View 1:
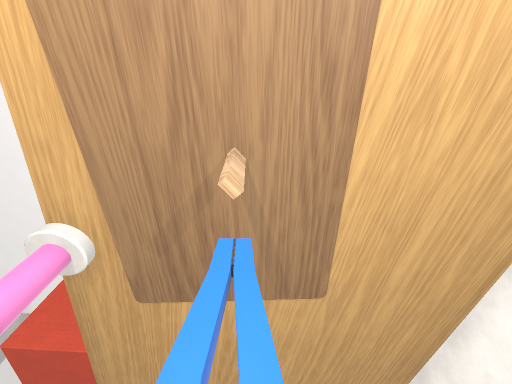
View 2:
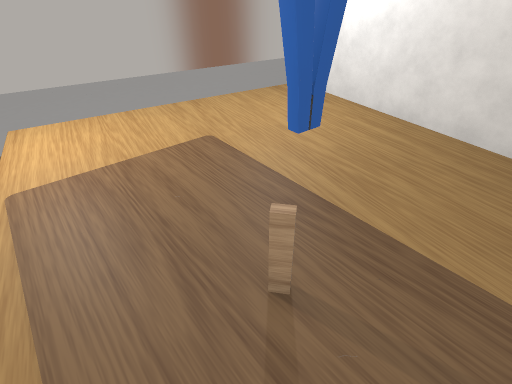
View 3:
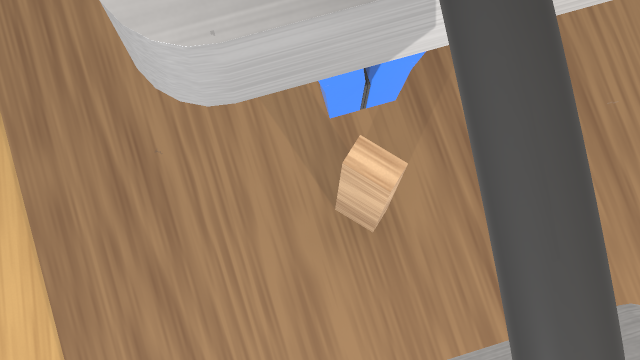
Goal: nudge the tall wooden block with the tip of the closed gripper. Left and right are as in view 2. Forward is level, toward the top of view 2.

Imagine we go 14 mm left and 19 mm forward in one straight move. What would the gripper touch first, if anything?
Nothing
